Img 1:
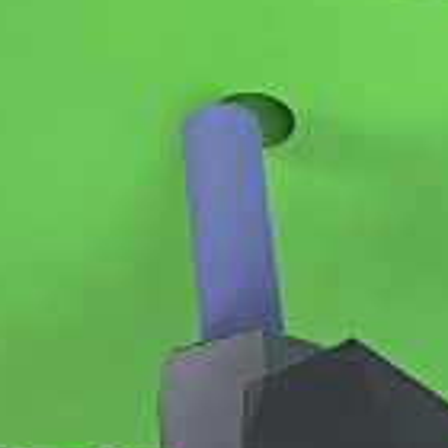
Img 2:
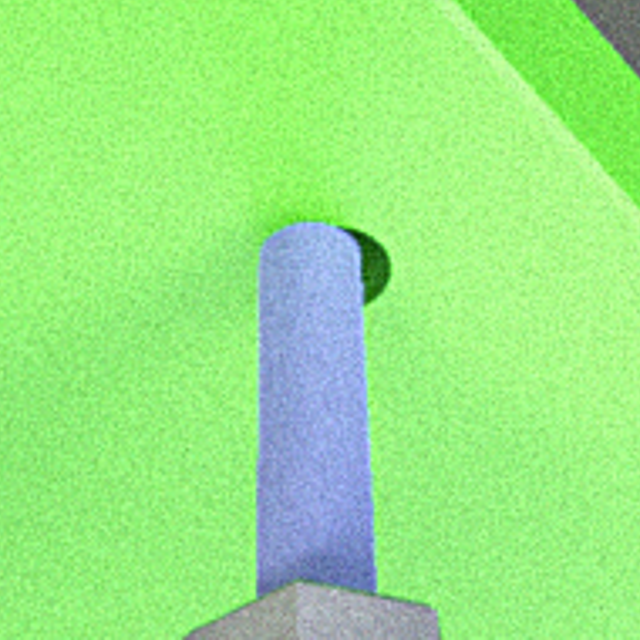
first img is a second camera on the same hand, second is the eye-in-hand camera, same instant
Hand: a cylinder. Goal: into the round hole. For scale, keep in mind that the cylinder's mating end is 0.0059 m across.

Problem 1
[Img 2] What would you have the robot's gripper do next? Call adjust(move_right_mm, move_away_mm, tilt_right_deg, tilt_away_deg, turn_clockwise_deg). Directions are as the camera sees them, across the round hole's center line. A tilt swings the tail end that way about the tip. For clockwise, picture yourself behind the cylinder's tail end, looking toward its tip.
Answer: adjust(1.8, 1.8, -3, -9, 0)
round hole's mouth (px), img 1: (253, 121)
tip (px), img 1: (219, 125)
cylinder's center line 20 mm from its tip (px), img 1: (245, 365)
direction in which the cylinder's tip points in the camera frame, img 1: [-0.14, -0.91, 0.39]
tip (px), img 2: (309, 252)
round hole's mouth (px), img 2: (338, 269)
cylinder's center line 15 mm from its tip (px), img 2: (315, 528)
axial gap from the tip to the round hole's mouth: 1 mm
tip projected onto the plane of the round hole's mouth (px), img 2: (309, 244)
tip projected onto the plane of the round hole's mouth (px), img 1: (219, 119)
